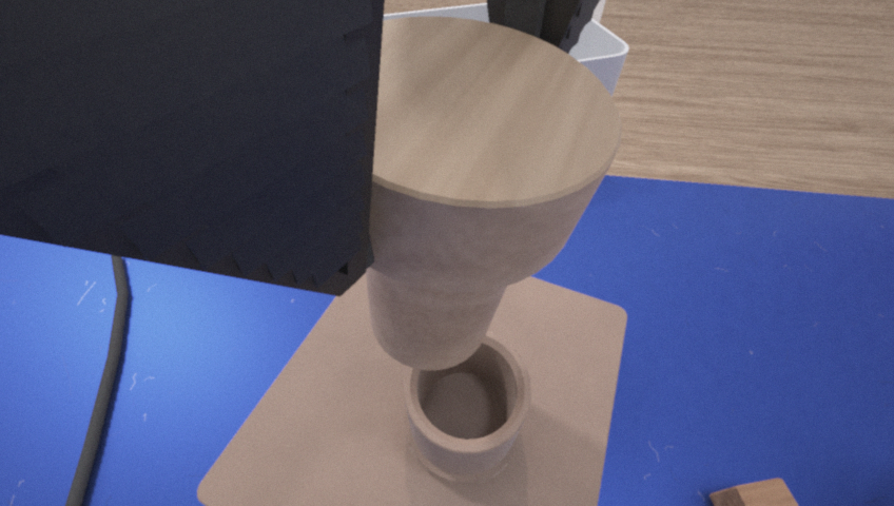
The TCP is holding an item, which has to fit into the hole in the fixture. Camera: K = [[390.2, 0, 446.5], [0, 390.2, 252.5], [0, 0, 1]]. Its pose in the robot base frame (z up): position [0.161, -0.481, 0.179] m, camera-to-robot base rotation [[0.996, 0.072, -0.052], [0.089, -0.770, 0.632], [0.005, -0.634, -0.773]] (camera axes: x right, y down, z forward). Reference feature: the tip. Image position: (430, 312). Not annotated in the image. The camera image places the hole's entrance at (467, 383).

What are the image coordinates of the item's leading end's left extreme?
(371, 308)
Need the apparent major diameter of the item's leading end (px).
118 px
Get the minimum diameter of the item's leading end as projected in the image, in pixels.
105 px
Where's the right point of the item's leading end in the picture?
(487, 317)
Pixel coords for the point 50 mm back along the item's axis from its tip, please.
(452, 170)
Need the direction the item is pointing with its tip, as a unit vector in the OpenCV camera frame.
[-0.11, 0.59, 0.80]
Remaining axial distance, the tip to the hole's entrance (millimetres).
29.3 mm
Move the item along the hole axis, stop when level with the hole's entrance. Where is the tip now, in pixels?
(432, 359)
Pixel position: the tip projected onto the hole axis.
(472, 339)
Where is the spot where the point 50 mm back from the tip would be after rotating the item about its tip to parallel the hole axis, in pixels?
(421, 158)
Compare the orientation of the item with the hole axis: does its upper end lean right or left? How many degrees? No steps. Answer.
Right, 6 degrees
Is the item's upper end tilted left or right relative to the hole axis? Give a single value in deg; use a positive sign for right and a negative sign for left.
6
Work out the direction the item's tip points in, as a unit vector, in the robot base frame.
[-0.11, 0.04, -0.99]
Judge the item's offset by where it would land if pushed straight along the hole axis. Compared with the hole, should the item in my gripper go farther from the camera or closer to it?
It should go closer to the camera.
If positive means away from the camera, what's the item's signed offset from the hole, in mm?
+7.6 mm
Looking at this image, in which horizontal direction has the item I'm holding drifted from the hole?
To the left.
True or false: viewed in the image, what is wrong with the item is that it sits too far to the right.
False
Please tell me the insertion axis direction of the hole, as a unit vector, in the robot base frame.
[0.00, 0.00, -1.00]
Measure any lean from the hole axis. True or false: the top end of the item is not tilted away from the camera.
True
